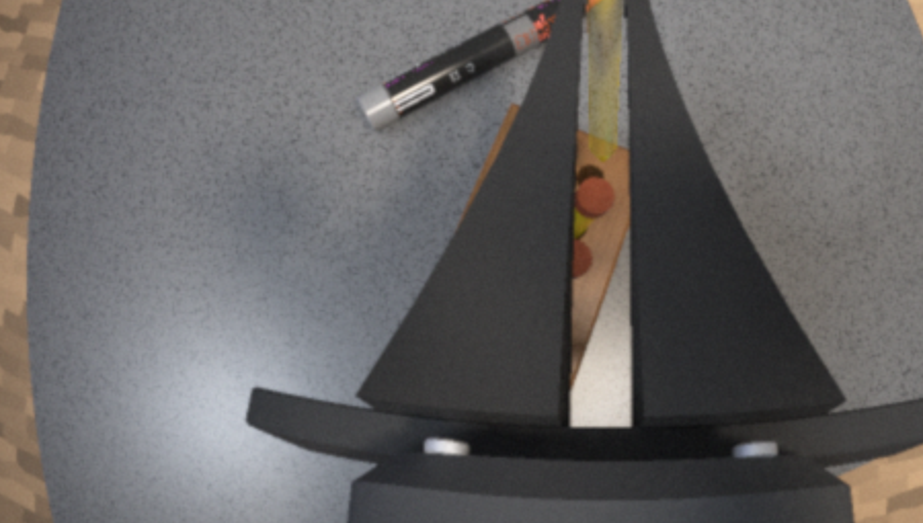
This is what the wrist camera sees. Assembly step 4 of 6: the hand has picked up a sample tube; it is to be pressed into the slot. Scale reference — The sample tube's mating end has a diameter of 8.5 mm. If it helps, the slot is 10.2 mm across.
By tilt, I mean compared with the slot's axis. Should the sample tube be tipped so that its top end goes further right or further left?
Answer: right
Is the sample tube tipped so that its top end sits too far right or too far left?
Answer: left
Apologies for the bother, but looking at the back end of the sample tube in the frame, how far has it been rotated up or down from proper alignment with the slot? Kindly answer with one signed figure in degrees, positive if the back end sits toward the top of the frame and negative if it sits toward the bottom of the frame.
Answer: +18°
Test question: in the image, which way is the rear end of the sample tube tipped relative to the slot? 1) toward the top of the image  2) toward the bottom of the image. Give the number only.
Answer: 1
